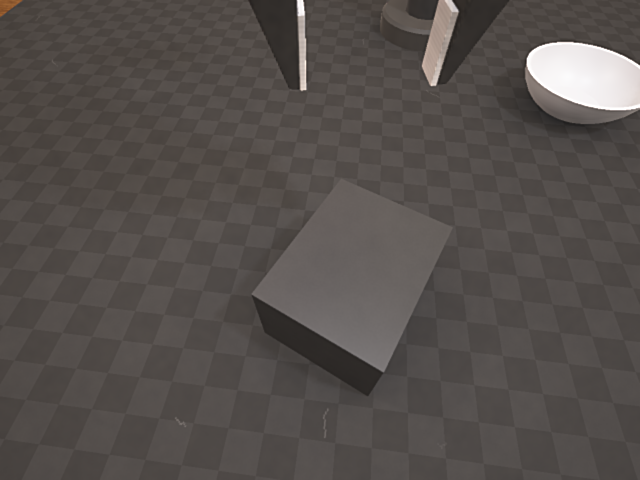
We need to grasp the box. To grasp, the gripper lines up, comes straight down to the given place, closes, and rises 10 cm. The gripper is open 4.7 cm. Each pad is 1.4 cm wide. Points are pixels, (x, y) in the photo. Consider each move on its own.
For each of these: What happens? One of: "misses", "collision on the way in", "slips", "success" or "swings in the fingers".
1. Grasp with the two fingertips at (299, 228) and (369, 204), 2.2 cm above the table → slips
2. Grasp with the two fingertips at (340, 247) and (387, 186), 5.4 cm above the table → misses
